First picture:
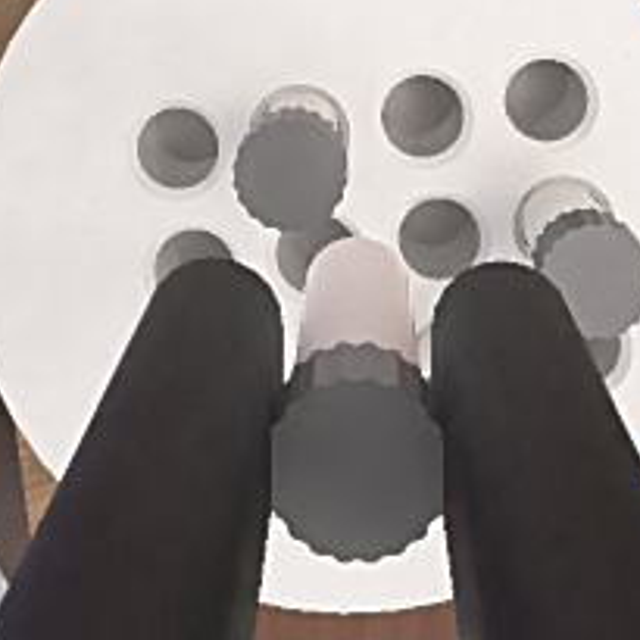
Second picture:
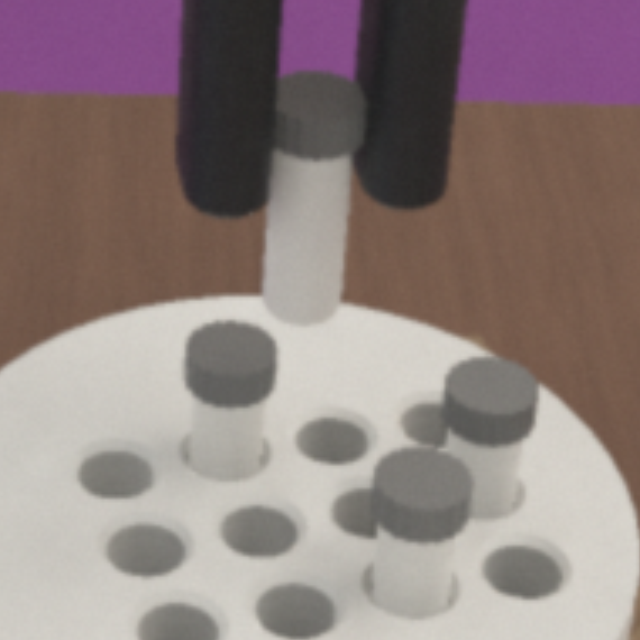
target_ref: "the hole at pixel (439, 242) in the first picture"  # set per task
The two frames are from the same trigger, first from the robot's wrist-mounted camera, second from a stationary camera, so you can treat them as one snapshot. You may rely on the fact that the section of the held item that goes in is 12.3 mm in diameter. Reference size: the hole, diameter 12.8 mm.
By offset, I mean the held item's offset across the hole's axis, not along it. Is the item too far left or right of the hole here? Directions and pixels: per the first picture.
left
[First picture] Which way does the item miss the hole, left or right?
left
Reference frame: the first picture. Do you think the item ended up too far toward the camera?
Yes
